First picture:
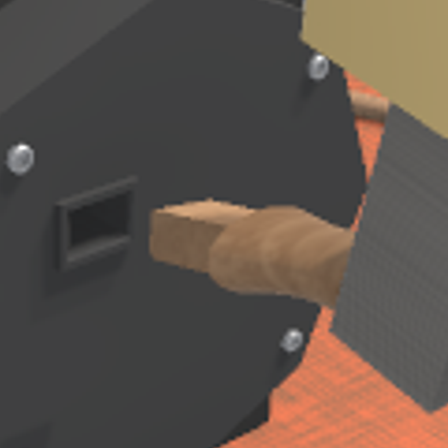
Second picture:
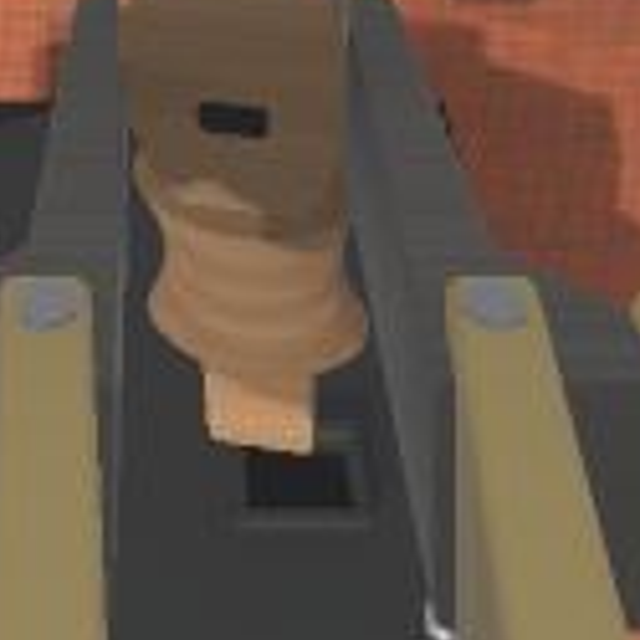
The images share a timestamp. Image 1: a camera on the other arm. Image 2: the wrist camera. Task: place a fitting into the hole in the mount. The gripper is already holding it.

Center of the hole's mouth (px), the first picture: (100,225)
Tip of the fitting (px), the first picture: (173,227)
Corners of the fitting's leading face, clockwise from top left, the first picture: (150,210), (196,202), (195,242), (149,251)
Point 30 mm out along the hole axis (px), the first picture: (231,302)
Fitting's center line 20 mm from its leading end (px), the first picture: (271,250)
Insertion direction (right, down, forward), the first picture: [-0.67, -0.39, 0.63]
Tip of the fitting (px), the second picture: (264,415)
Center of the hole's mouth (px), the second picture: (298,468)
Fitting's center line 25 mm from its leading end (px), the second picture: (255,279)
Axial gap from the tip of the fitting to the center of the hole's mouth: 12 mm
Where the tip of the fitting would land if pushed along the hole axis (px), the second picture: (263,497)
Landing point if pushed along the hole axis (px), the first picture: (123,199)
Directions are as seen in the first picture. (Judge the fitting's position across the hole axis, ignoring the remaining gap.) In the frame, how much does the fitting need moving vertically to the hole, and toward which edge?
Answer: 5 mm, toward the bottom edge
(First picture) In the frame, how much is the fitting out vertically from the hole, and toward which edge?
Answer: 5 mm, toward the top edge
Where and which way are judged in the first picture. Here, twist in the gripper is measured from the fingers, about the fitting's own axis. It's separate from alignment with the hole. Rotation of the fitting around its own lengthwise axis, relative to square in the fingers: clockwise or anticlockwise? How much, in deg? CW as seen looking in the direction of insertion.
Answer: 10 deg clockwise
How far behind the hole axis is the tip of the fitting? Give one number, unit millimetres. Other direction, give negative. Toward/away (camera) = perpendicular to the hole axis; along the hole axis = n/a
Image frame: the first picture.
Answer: 1
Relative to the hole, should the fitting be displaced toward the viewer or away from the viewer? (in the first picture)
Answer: Toward the viewer
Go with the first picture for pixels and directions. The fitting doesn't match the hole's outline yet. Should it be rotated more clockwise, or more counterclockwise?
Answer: It should be rotated more counterclockwise.
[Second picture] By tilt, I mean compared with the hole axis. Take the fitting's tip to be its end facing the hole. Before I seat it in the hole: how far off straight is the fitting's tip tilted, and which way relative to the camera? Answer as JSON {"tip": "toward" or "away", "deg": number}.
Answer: {"tip": "away", "deg": 12}
